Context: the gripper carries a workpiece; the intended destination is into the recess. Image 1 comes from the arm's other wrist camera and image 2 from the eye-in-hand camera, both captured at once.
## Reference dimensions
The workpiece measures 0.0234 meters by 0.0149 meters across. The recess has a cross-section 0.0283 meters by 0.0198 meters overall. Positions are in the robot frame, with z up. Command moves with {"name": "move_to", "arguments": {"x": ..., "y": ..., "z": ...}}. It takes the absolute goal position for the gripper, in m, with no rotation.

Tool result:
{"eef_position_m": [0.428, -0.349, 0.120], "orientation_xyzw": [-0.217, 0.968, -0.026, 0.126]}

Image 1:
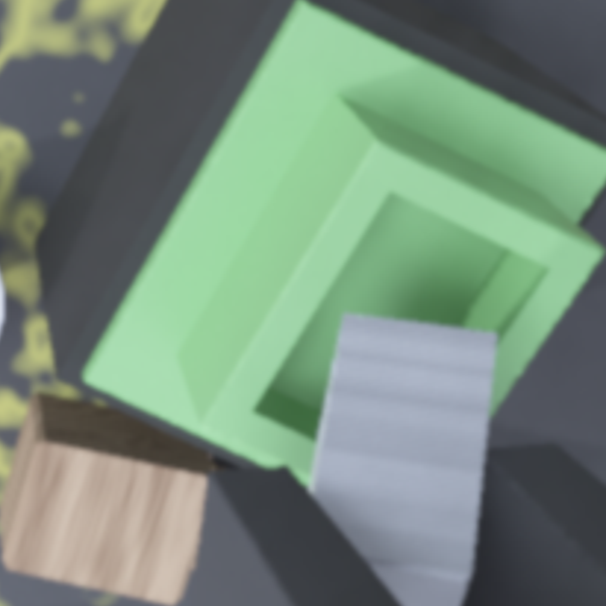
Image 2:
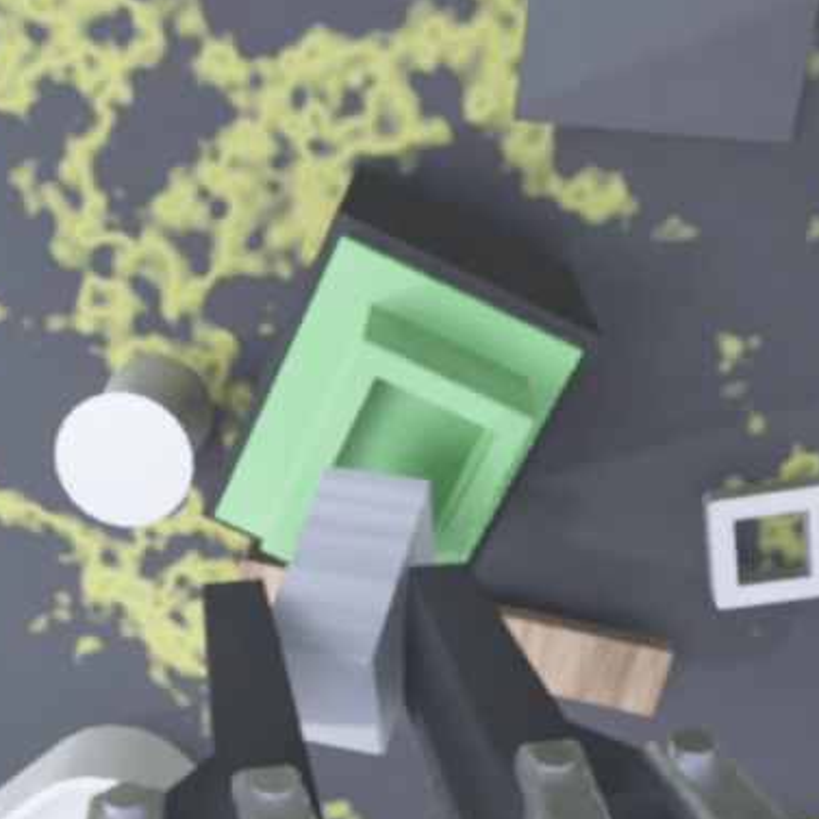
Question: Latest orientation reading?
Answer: [-0.217, 0.968, -0.026, 0.126]
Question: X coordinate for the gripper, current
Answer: 0.428 m
